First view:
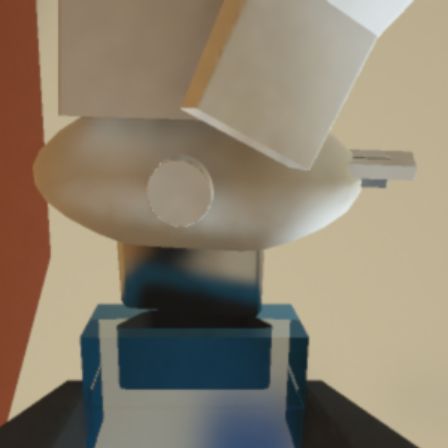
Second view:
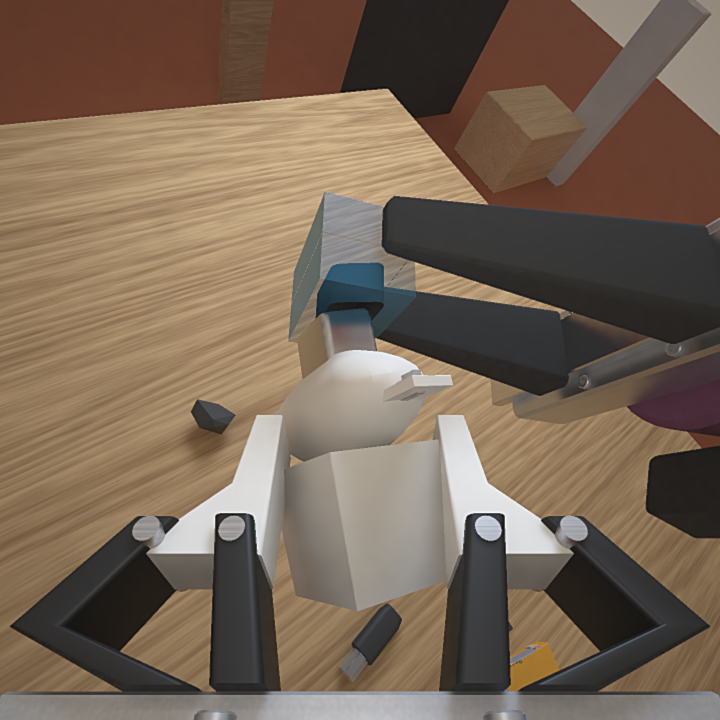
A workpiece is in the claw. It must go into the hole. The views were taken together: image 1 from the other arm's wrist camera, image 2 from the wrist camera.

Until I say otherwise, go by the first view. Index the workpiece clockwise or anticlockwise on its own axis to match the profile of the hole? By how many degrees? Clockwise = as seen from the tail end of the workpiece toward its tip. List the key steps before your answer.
Across its tip, its midline runs from (133, 295) to (258, 304)
Matched to the hole, that would run from (131, 300) to (259, 299)
So it's rolled about 11° clockwise
So: 11 degrees anticlockwise
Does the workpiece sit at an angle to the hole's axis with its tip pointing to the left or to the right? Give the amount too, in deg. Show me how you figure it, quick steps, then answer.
Tip at (195, 299)
30 mm back along its center line: (193, 123)
If it were straight, that would be at (195, 119)
The difference has a component of 1.8 px to the left
At about 6.23 px/mm, that's 1.8 / 6.23 = 0.3 mm
Its tail end leans asin(0.3 / 30) = 1° that way, so its tip points to the right
So: 1 degree right
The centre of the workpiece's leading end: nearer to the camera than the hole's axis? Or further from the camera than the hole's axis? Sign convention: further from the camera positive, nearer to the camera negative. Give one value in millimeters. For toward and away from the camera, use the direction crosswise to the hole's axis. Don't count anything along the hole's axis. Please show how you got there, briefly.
The first view: tip at (195, 299), hole at (194, 318)
The second view: tip at (327, 326), hole at (345, 321)
Let g be the gap along the axis, d the offset away from the first view's camera, and s the offset to the right in the first view
s ≈ 0.1 mm
In the first view it looks 3.4 mm out along the axis: 0.97 g + 0.25 d = 3.4
In the second view it looks -4.4 mm across the axis (right is positive): -0.96 d + 0.29 s = -4.4
Solving: g = 2.3 mm, d = 4.6 mm
So: 4.6
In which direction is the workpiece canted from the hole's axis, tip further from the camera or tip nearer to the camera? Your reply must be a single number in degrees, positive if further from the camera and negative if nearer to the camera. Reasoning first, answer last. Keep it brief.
If it were straight, the workpiece would be seen about 77° from end-on
It's seen about 65° from end-on
Its tail end leans 77 - 65 = 12° nearer to the camera, so its tip points further from the camera
So: 12
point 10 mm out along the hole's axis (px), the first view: (194, 261)
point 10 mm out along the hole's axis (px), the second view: (343, 357)
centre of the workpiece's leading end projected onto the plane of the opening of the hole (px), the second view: (327, 318)
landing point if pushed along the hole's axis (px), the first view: (195, 312)
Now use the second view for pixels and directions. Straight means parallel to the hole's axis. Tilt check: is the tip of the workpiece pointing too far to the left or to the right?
left
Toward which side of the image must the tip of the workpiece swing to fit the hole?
Right
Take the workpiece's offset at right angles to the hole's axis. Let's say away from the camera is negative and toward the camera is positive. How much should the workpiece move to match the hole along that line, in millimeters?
-1.4 mm
